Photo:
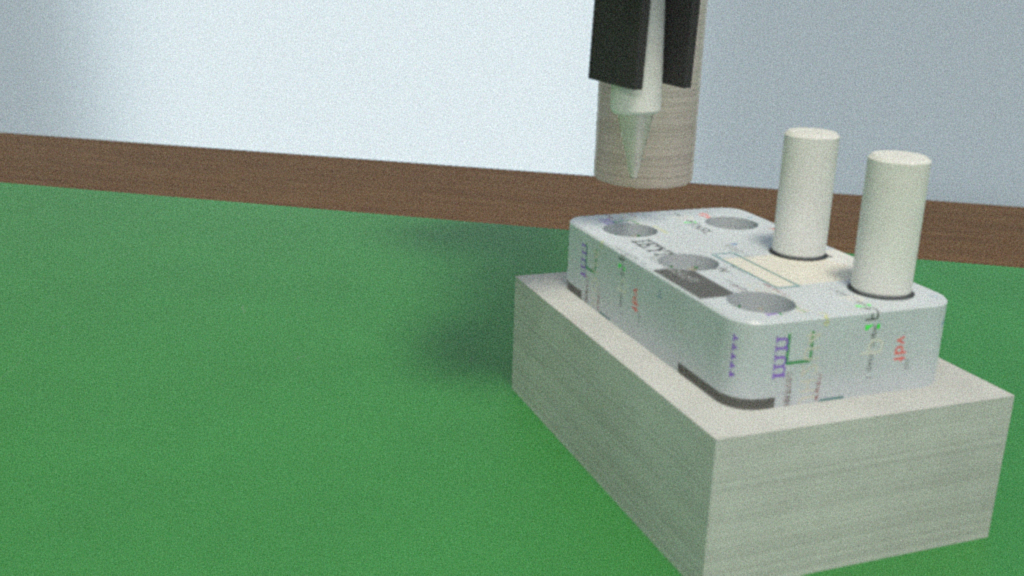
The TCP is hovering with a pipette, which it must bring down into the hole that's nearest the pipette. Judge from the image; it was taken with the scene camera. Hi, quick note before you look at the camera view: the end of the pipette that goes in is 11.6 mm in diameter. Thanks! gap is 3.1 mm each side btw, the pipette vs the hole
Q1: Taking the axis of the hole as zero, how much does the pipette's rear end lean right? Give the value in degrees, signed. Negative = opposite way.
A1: -2

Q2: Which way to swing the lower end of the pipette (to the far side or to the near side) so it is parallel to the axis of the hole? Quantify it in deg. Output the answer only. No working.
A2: Far side, 1 degree
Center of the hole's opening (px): [630, 229]
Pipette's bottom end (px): [633, 177]
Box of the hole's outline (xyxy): [602, 223, 657, 237]
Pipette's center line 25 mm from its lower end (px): [635, 98]
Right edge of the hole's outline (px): [657, 231]
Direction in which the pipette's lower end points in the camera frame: [0.00, 0.96, 0.28]
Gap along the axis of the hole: 17.2 mm
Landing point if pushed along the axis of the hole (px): [630, 229]
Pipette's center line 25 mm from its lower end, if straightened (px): [638, 98]
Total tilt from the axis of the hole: 2 degrees
